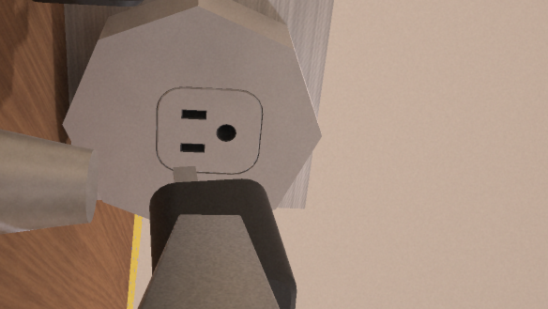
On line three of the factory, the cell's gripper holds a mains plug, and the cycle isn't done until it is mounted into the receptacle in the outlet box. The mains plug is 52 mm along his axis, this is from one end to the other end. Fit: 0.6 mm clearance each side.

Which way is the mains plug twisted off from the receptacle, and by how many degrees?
Counterclockwise, 2°
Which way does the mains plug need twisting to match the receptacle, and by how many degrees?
Clockwise, 2°
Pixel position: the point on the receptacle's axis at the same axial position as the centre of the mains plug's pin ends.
[207, 190]
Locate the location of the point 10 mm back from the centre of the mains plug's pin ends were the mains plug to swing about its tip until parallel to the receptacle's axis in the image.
[201, 206]
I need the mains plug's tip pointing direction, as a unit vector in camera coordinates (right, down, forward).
[-0.12, -0.45, 0.88]
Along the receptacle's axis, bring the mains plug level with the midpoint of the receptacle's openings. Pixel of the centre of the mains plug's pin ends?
[204, 127]
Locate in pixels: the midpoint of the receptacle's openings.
[208, 132]
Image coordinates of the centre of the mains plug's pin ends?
[202, 186]
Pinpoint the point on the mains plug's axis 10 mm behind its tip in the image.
[205, 207]
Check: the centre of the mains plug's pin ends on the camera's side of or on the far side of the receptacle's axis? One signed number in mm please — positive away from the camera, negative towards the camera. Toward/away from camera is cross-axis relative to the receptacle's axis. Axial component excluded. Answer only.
-1.6
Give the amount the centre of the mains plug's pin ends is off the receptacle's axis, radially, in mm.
2.2 mm
